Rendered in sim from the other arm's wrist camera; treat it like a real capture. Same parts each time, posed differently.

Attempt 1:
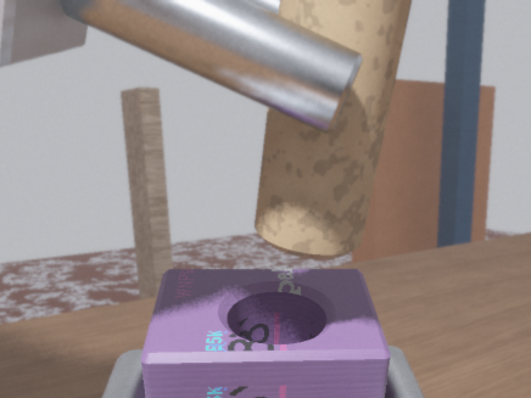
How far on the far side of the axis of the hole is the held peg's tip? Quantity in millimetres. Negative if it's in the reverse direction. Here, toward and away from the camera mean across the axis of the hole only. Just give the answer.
-2
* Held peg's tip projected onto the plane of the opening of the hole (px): (303, 315)

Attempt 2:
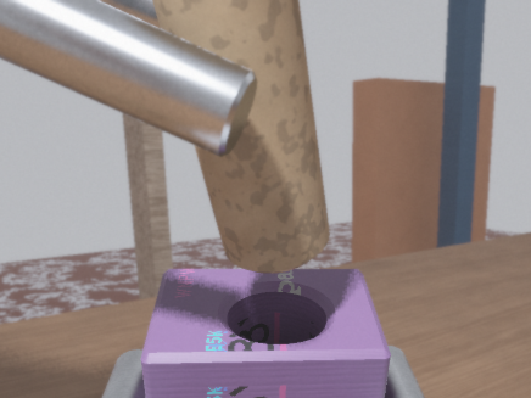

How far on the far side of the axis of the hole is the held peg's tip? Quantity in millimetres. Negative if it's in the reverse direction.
0
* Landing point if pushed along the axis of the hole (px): (276, 309)

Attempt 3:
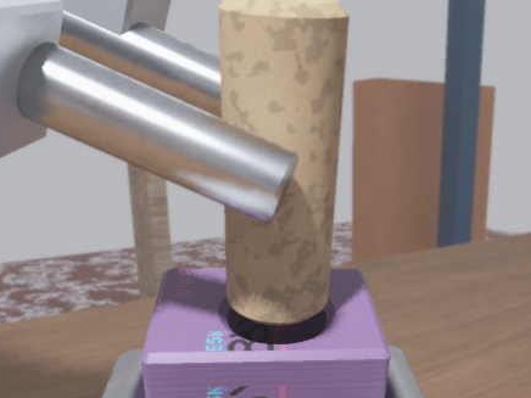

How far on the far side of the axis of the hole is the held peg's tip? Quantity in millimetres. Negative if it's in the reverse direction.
0
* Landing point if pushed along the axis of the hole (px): (277, 310)

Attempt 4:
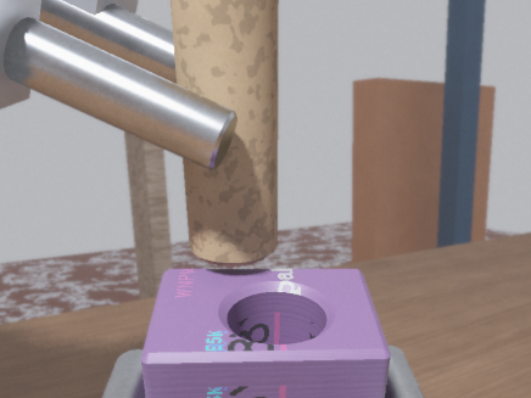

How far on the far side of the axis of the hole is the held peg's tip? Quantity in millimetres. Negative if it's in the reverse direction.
26
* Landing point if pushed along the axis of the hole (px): (234, 258)

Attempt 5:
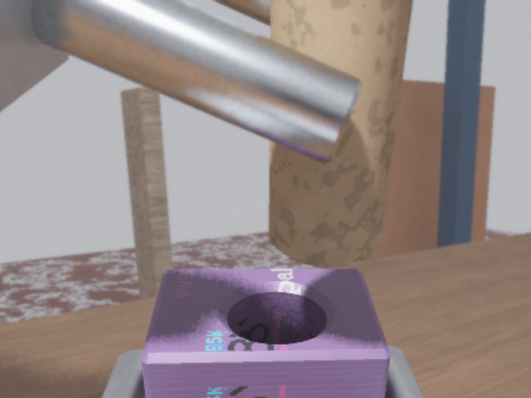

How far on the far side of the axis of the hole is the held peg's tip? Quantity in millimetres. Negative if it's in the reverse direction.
-6
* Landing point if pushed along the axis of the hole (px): (318, 325)

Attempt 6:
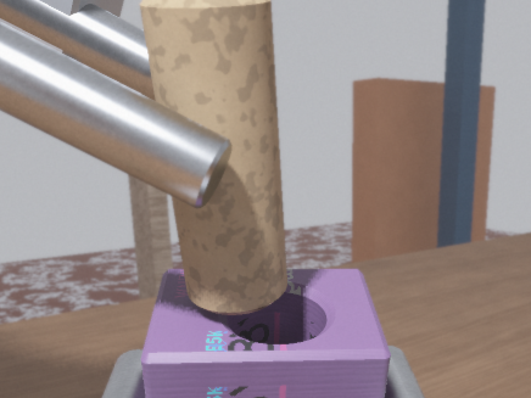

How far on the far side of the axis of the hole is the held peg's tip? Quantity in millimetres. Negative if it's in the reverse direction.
3
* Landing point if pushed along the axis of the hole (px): (238, 302)

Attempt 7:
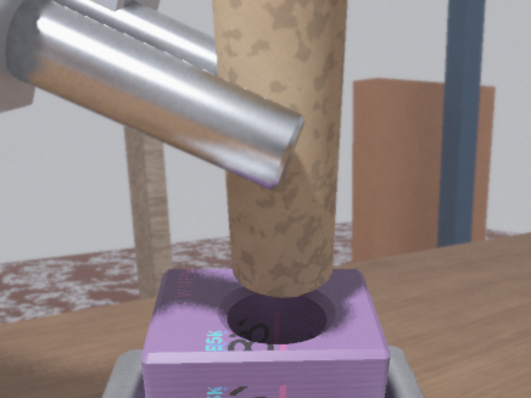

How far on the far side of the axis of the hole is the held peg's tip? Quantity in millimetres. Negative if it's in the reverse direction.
4
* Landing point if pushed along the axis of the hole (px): (282, 300)
